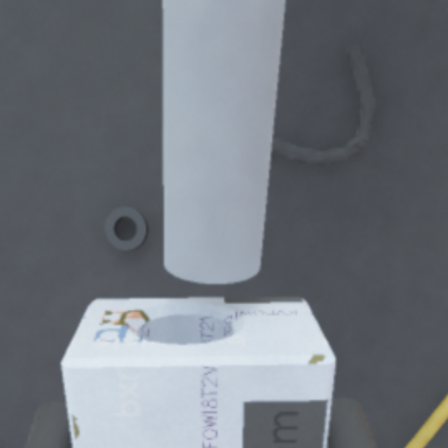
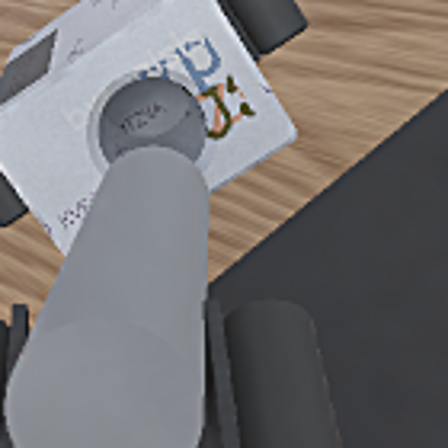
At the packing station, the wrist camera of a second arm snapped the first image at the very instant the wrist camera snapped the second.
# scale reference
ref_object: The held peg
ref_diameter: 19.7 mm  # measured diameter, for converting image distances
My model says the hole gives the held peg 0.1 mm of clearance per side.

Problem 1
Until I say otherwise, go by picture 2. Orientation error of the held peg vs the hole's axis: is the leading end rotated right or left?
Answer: right
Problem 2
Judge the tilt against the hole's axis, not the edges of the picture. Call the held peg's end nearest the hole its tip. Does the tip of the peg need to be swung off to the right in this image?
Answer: No.
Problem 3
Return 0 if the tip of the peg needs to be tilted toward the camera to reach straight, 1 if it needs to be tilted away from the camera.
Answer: 0
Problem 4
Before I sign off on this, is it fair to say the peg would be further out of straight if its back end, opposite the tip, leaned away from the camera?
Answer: No
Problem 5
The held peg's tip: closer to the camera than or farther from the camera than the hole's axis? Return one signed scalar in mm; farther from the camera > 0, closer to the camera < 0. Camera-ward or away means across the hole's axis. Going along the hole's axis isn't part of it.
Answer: 9.5
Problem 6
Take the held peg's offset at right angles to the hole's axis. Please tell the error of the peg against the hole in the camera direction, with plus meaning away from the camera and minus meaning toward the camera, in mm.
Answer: +9.5 mm
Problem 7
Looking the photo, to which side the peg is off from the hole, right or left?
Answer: Left
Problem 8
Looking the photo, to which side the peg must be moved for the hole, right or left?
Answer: Right
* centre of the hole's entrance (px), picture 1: (185, 321)
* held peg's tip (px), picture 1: (212, 264)
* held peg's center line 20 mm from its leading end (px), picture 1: (216, 161)
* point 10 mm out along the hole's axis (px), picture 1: (184, 272)
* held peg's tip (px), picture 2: (153, 201)
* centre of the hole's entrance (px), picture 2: (152, 134)
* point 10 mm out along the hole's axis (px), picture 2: (155, 148)
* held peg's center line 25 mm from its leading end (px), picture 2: (144, 239)
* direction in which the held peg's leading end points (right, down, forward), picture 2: [0.10, -0.30, 0.95]
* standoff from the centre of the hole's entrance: 9.4 mm
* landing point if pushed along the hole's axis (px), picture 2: (151, 186)
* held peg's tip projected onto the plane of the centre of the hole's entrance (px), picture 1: (212, 307)
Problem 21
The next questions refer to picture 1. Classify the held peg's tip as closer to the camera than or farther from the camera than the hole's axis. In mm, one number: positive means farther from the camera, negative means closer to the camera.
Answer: 8.0
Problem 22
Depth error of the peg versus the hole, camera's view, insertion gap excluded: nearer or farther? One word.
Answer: farther
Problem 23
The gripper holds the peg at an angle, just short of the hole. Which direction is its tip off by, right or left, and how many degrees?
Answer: Left, 2.4 degrees
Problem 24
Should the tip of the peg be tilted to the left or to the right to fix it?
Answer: The tip should be tilted to the right.
